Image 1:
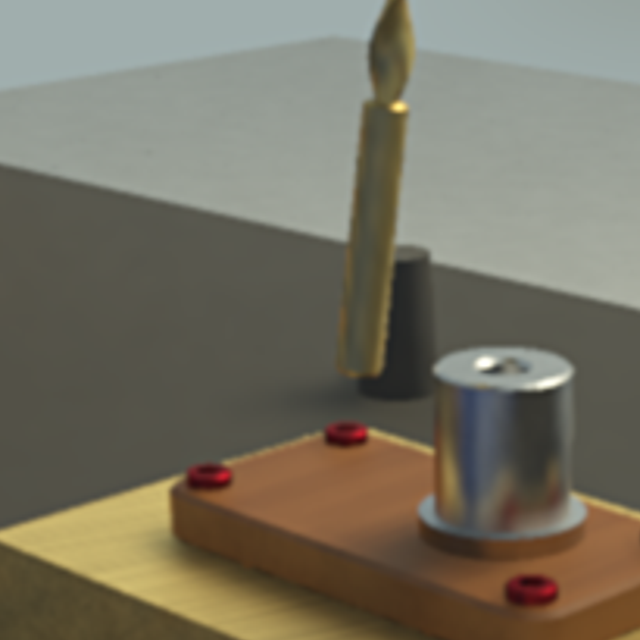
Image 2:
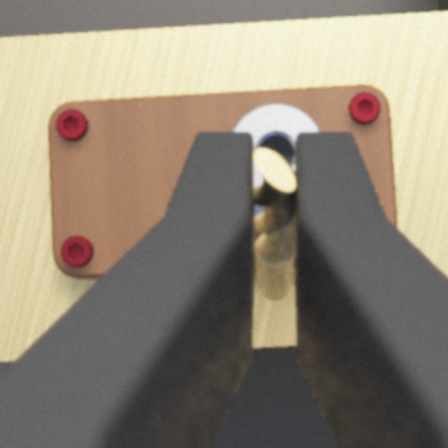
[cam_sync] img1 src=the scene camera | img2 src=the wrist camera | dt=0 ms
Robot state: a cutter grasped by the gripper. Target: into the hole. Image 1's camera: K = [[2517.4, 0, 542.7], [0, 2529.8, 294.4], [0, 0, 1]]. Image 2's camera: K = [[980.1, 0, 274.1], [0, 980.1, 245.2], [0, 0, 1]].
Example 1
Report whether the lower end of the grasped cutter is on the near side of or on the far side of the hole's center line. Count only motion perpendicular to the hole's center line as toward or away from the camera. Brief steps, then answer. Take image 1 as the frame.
Leading end at (357, 372), hole at (503, 366)
Gap along the axis ≈ 4.1 mm
Pushed straight in, it lands at (357, 404)
Its miss has a component of 38.2 px to the near side
Scale that way ≈ 2.35 px/mm
Offset = 38.2 / 2.35 = 16.3 mm
Final answer: Near side
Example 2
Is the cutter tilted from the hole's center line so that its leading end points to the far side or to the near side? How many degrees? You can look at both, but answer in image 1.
Near side, 4 degrees
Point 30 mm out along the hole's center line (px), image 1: (505, 135)
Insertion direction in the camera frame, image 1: [-0.01, 0.97, 0.26]
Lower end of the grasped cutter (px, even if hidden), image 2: (274, 285)
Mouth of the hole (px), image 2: (276, 151)
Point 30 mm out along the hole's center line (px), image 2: (273, 118)
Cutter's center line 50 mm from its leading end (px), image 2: (274, 221)
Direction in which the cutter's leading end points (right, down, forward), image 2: [0.00, 0.20, 0.98]
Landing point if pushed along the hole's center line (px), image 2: (275, 286)
